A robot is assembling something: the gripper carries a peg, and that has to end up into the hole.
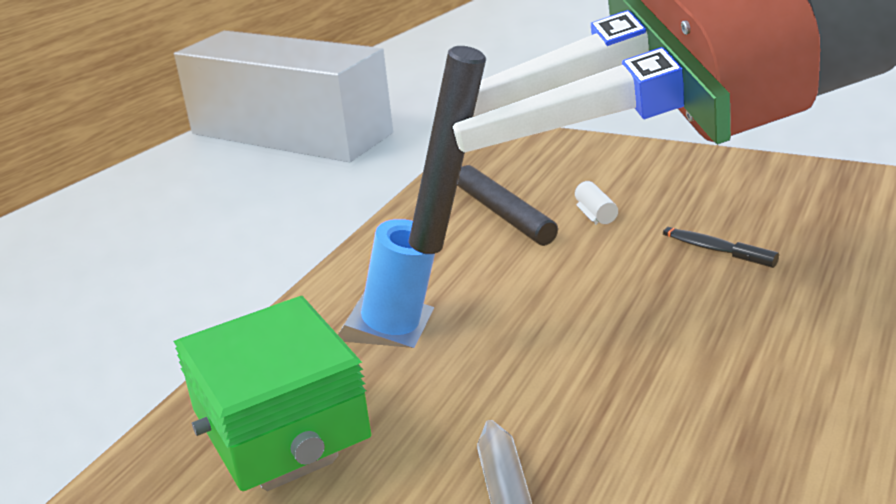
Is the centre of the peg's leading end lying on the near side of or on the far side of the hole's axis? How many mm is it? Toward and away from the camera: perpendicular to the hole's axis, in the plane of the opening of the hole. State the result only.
21.9 mm to the near side
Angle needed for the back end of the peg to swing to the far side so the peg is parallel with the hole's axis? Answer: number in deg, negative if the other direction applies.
0
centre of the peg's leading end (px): [425, 245]
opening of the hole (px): [406, 236]
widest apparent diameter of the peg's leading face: 30 px
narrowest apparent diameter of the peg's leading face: 16 px
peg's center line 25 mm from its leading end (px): [436, 194]
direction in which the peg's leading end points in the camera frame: [-0.19, 0.81, 0.55]
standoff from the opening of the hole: 11.6 mm
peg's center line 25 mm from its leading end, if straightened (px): [436, 194]
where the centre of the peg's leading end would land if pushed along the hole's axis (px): [420, 268]
